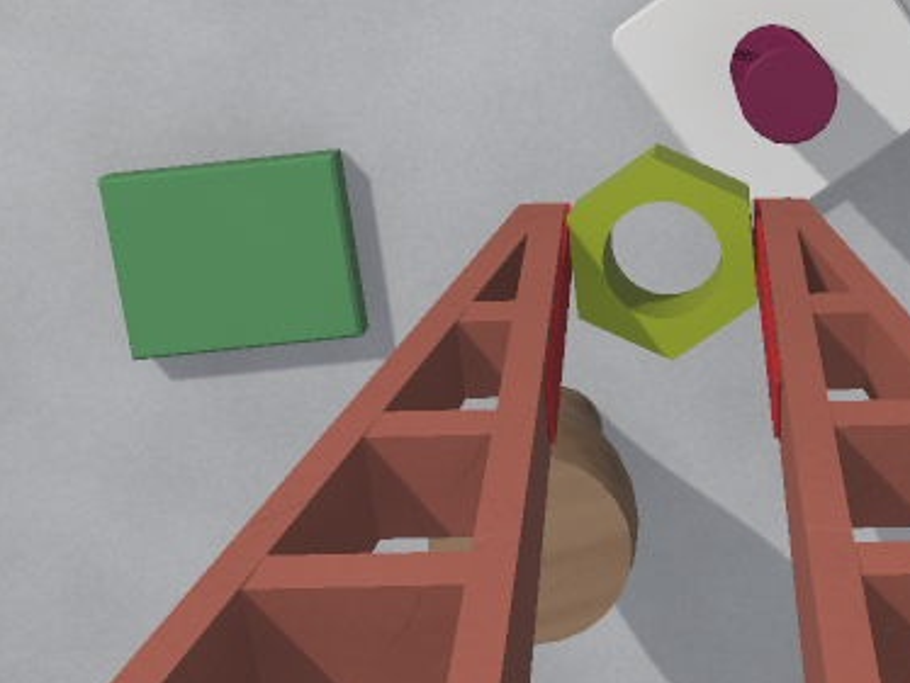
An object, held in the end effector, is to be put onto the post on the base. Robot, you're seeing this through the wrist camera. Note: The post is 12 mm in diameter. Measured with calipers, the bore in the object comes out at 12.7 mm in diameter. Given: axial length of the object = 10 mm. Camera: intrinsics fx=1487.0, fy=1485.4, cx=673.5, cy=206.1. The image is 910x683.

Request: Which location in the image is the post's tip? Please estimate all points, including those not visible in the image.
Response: (789, 96)
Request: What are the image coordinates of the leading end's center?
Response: (667, 239)
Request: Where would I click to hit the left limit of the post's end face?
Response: (740, 96)
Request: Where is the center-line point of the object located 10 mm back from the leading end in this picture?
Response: (662, 260)
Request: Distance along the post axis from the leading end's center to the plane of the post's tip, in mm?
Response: Unclear when looking along the axis: probably 0 to 18 mm. A look from the side would settle it.
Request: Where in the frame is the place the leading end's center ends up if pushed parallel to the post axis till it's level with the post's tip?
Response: (667, 216)
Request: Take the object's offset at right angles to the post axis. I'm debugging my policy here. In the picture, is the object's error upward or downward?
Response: Downward
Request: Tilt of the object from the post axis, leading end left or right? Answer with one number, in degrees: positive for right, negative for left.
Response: 3.1
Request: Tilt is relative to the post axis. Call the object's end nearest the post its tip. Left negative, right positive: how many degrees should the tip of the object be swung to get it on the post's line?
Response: -3.1°
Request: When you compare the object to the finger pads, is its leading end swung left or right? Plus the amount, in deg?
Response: right, 3.0°
